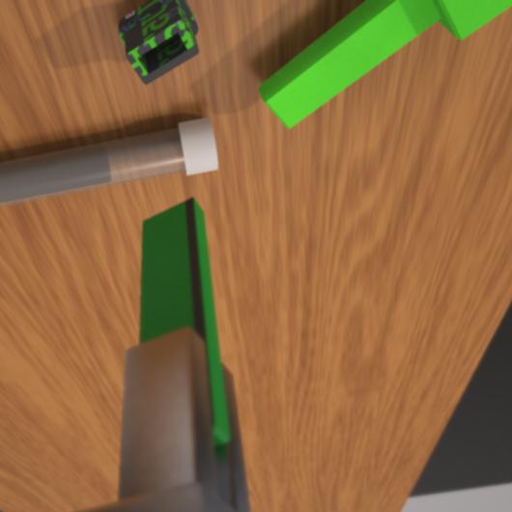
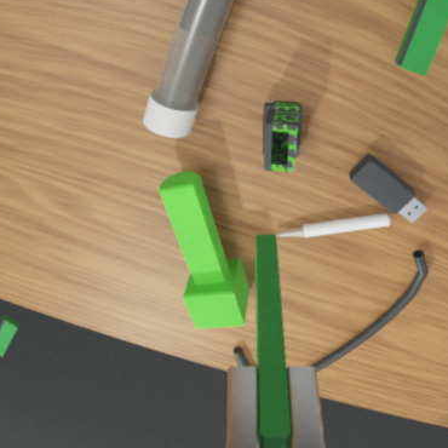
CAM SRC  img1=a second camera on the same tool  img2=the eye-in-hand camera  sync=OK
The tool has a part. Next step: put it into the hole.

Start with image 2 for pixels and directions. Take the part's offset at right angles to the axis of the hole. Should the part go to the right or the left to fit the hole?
It should go to the right.

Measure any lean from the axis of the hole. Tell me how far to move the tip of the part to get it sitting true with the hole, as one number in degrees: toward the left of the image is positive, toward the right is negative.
-6°

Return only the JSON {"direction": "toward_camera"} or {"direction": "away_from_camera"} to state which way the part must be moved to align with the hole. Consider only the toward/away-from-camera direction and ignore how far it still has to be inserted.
{"direction": "away_from_camera"}

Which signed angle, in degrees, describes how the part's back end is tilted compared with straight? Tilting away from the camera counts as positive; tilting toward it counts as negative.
-2°

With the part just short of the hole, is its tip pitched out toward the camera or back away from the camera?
Back away from the camera

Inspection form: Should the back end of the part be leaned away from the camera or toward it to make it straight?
The back end should be leaned 2° away from the camera.
